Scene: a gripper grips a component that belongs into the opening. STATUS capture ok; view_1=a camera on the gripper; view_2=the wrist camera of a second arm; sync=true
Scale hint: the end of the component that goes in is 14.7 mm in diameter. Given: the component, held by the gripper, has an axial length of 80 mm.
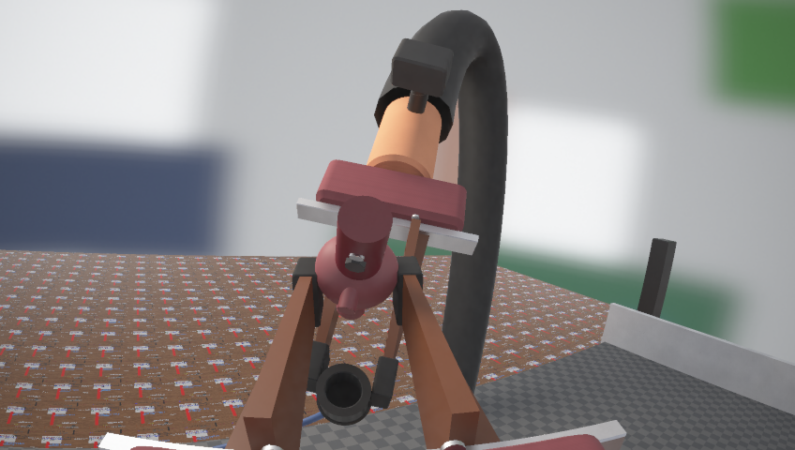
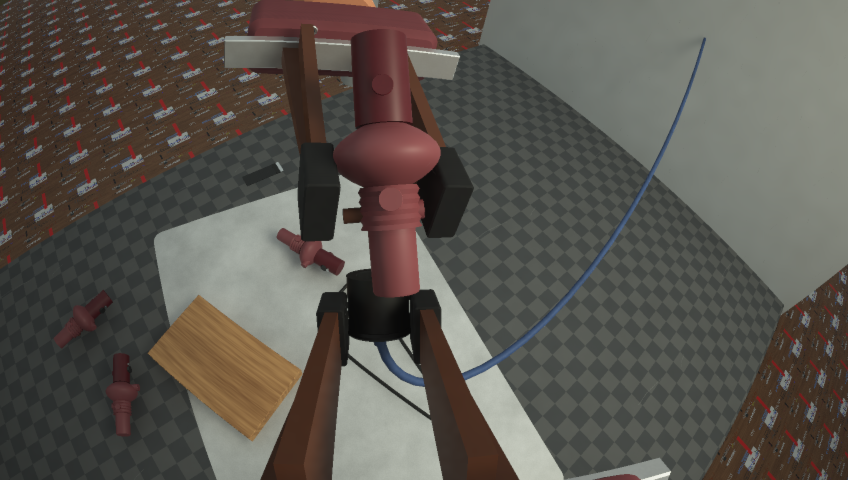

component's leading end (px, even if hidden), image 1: [351, 305]
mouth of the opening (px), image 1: [343, 389]
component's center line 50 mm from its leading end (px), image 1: [358, 260]
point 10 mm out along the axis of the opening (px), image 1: [343, 385]
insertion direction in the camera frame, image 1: [-0.10, 0.56, 0.82]
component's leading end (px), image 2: [396, 292]
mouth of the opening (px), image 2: [377, 274]
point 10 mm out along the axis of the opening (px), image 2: [376, 249]
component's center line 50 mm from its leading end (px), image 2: [384, 130]
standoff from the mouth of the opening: 2.5 mm
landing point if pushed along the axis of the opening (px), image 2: [396, 299]
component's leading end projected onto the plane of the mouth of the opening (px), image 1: [351, 307]
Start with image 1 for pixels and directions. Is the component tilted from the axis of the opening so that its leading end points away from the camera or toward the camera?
away
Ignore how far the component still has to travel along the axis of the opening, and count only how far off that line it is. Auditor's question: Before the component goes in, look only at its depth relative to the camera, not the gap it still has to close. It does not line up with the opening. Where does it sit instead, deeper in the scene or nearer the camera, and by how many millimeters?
Deeper in the scene, 40.7 mm
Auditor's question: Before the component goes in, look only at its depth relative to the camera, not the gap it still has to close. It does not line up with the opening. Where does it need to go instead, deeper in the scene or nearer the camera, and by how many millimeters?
Nearer the camera, 40.7 mm
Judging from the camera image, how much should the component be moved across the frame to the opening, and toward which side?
4.3 mm toward the left
